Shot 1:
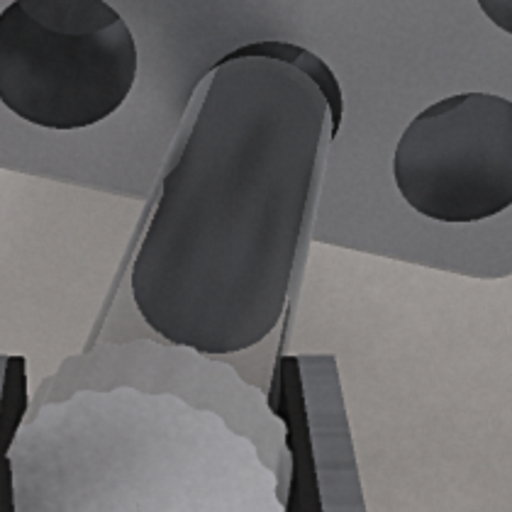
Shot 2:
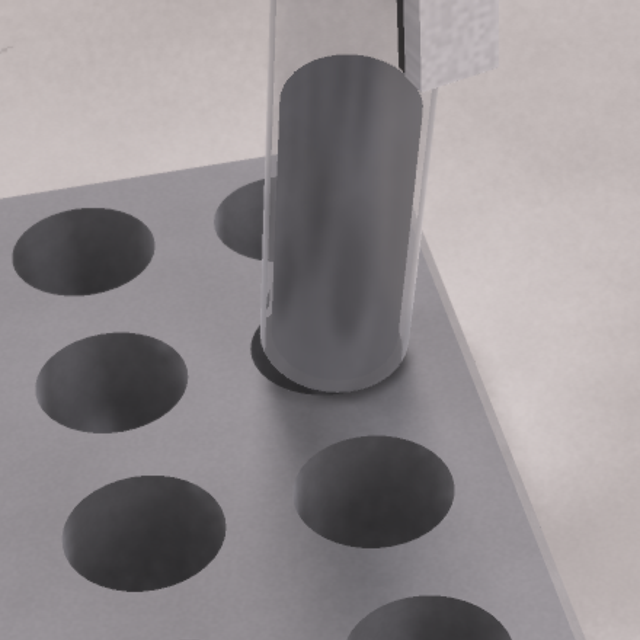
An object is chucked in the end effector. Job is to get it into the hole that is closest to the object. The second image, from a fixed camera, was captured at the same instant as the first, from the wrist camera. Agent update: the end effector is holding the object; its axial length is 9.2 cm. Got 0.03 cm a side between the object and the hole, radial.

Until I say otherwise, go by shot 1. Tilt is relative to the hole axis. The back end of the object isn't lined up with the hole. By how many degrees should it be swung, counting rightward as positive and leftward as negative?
+11°

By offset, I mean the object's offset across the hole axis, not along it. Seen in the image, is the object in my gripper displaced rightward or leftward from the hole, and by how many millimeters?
Leftward, 1.7 mm

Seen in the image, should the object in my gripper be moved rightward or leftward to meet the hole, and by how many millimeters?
Rightward, 1.7 mm
